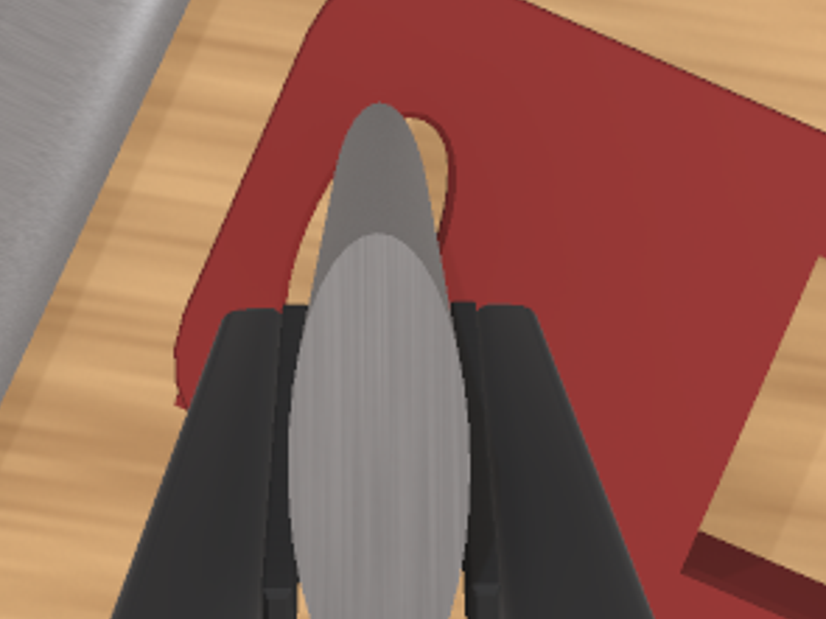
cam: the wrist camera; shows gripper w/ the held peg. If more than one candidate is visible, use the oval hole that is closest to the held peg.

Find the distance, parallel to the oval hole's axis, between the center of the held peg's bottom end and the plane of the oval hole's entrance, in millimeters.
Can't tell exactly from nearly end-on: probably 0 to 10 mm. A side view would settle it.
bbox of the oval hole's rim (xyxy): [285, 119, 448, 379]
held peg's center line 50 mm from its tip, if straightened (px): [381, 353]
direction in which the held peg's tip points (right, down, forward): [-0.03, 0.06, 1.00]
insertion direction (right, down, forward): [-0.04, -0.01, 1.00]
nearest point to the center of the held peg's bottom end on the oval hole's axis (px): [366, 261]
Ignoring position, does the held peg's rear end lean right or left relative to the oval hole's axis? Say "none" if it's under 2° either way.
none
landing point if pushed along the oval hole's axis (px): [380, 220]
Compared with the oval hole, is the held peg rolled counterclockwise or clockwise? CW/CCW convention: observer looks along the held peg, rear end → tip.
counterclockwise
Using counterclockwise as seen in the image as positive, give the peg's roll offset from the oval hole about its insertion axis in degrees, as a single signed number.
24
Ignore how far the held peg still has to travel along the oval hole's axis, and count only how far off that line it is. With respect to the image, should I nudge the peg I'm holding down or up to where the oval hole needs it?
down
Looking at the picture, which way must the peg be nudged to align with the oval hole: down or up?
Down
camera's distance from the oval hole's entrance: 23.8 cm
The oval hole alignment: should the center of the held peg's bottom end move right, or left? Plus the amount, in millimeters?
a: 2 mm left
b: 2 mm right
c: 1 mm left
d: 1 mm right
a
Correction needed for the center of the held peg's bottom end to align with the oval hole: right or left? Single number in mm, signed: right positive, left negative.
-2
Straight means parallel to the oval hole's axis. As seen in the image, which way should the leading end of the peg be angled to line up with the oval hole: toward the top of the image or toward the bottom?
top
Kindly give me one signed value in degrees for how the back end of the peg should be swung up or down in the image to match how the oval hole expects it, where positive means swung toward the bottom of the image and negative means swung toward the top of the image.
+4°
